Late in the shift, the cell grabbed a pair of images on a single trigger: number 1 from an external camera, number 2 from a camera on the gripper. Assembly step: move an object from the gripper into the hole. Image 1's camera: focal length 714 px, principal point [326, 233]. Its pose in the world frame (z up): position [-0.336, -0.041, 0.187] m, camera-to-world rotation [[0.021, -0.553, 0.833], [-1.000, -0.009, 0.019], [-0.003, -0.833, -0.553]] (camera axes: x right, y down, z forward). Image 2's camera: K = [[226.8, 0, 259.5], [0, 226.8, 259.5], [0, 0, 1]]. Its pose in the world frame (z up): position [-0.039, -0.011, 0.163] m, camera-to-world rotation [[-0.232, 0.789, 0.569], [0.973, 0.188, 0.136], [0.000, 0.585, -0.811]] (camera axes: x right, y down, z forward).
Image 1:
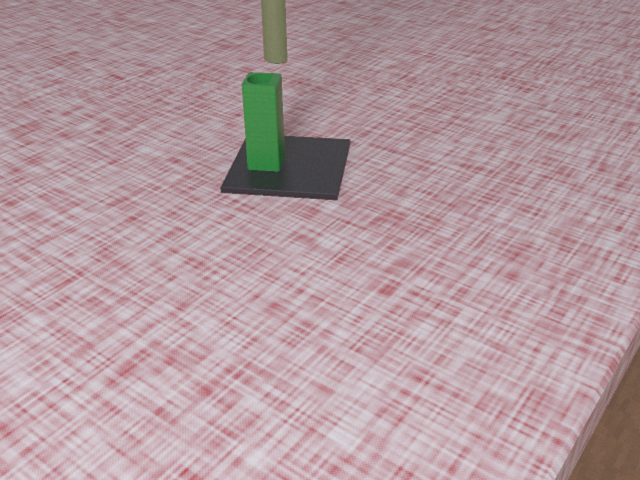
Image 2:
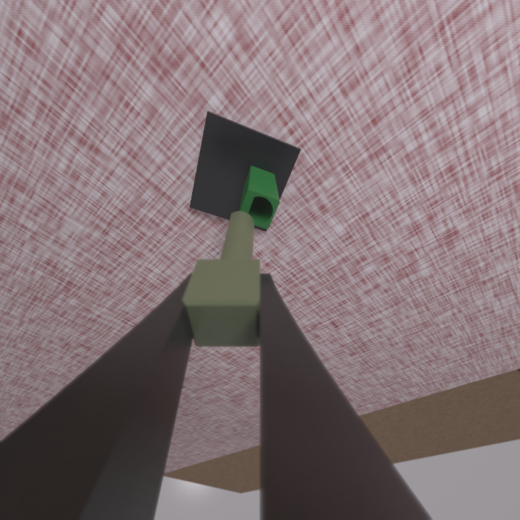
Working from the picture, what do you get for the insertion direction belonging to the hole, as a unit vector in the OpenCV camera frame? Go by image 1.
[0.00, 0.83, 0.55]
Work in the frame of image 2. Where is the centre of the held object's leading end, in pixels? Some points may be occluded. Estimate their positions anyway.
[240, 223]
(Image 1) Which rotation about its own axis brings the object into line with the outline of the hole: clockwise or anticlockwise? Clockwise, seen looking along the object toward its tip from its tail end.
clockwise
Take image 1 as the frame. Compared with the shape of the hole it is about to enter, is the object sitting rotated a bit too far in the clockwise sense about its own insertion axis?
No
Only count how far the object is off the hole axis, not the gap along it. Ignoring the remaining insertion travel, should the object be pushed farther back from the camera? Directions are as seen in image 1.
No.
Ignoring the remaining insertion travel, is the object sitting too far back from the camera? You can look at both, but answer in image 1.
Yes.
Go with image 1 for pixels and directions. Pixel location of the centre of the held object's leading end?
[277, 59]
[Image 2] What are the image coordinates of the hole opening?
[258, 210]
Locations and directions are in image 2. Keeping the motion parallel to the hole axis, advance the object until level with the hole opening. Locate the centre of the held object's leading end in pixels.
[241, 216]
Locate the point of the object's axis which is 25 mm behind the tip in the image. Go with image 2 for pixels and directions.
[236, 251]
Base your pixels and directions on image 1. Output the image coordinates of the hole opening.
[261, 79]
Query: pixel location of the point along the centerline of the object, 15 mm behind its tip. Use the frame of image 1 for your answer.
[276, 30]
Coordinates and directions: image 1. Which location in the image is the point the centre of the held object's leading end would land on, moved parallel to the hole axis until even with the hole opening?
[278, 75]
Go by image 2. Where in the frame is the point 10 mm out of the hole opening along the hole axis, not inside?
[258, 218]
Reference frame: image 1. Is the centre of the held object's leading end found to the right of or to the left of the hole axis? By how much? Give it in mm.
8.6 mm right
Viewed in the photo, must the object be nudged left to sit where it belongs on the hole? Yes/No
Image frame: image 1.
Yes
